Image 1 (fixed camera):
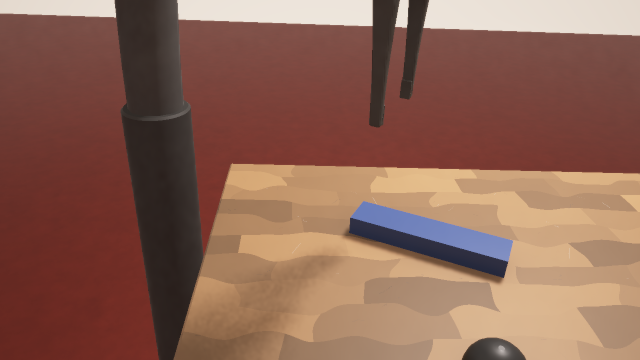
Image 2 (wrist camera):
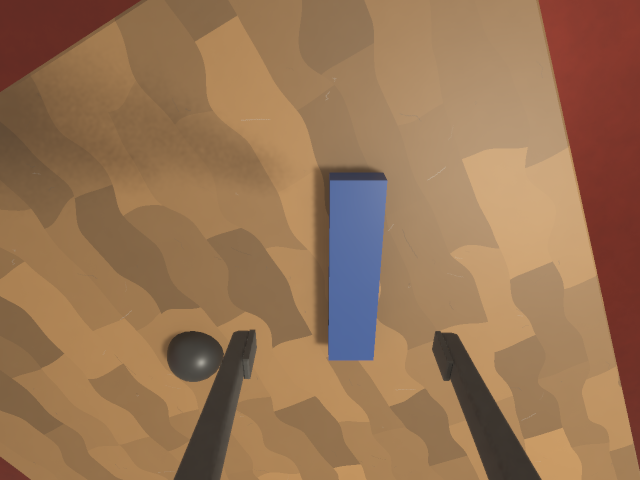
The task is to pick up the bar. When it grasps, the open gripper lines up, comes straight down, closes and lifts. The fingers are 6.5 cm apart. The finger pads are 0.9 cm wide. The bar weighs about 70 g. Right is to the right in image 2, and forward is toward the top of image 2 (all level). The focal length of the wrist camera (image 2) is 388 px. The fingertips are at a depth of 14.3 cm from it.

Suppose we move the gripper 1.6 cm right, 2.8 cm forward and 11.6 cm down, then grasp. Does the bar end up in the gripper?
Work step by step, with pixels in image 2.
Open fingertips: [307, 173] and [415, 174]
Their height above the table: 0.8 cm
Way in: clear.
The fingers overlap it by 0.9 cm from their tips.
Width at the pads: 3.2 cm
Once gripped, the pads press on it head-on.
Weight: about 70 g
Center of mass: [353, 274], 6.8 cm horizontally from the middle of where it's gripped
The pads can hold that.
Answer: Yes

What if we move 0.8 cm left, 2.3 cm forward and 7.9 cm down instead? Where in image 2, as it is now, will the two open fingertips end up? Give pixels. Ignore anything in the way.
[259, 202] and [383, 203]

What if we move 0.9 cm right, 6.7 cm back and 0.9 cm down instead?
[288, 437] and [428, 438]

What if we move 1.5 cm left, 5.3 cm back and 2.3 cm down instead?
[241, 392] and [376, 393]

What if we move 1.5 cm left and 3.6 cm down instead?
[235, 285] and [379, 286]

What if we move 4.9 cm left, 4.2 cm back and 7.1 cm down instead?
[194, 313] and [307, 314]

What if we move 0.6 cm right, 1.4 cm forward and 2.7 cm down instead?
[278, 269] and [436, 270]

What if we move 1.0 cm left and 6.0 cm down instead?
[254, 258] and [382, 260]
